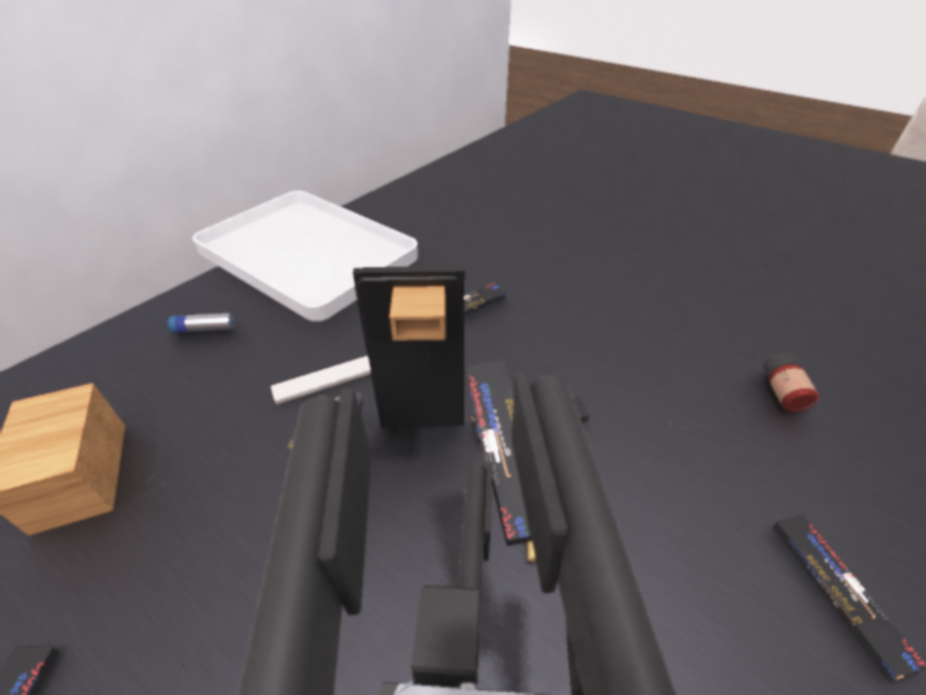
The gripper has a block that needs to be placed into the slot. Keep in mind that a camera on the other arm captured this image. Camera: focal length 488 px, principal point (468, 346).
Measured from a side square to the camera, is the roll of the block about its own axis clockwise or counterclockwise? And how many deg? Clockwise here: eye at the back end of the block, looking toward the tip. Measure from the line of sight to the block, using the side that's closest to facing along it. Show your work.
Across its tip, its midline runs from (466, 369) to (501, 363)
Square to the camera, that would run from (467, 371) to (501, 361)
So it's rolled about 12° clockwise
Answer: Clockwise, 12°
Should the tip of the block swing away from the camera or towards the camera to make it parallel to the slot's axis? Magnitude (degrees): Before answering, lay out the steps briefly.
If it were straight, the block would be seen about 46° from end-on
It's seen about 56° from end-on
Its back end leans 56 - 46 = 10° away from the camera, so its tip points towards the camera
Answer: Away, 10°
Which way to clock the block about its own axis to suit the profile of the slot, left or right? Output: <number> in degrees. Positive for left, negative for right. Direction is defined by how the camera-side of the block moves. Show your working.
Across its tip, its midline runs from (466, 369) to (501, 363)
Matched to the slot, that would run from (466, 369) to (501, 363)
So it's rolled about 0°
Answer: 0
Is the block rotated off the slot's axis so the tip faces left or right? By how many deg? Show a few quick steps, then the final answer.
Tip at (484, 366)
50 mm back along its center line: (509, 460)
If it were straight, that would be at (492, 452)
The difference has a component of 19.0 px right
At about 2.35 px/mm, that's 19.0 / 2.35 = 8.1 mm
Its back end leans asin(8.1 / 50) = 9° that way, so its tip points left
Answer: Left, 9°
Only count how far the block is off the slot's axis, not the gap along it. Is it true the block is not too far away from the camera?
No
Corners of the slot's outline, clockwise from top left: (395, 320), (439, 319), (440, 335), (397, 336)
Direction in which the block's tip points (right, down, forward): [-0.20, -0.78, 0.59]
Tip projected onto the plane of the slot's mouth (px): (481, 332)
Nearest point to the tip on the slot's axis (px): (416, 362)
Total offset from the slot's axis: 33.4 mm
